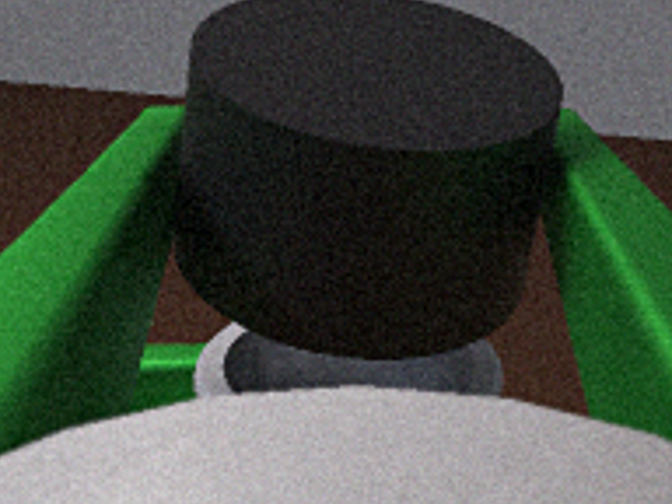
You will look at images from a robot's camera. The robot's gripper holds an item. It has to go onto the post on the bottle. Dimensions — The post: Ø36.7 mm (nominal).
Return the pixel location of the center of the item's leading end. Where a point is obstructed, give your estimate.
[349, 253]
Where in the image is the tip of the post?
[348, 361]
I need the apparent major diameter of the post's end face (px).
294 px
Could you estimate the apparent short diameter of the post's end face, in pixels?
148 px
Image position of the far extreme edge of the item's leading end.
[352, 169]
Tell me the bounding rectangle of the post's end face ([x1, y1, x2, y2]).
[201, 295, 495, 443]
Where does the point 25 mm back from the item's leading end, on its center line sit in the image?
[377, 62]
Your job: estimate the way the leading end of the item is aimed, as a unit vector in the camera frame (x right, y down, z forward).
[-0.12, 0.91, 0.38]
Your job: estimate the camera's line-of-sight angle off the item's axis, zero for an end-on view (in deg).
58.2 deg
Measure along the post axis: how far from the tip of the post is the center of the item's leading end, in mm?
13.1 mm
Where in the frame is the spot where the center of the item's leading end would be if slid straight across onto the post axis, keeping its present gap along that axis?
[349, 261]
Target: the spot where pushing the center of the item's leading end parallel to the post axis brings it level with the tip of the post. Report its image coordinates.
[349, 352]
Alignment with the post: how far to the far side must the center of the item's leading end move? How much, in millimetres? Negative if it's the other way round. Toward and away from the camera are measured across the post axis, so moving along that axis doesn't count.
-2.1
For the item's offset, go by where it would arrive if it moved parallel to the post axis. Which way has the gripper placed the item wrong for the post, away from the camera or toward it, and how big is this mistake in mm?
Away from the camera, 2.1 mm.
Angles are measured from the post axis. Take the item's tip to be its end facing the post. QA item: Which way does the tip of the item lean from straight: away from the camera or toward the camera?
The tip leans 7.3° away from the camera.
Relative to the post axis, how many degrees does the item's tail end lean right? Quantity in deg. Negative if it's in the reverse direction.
6.9
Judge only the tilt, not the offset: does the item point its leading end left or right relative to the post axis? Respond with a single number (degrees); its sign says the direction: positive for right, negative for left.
-6.9
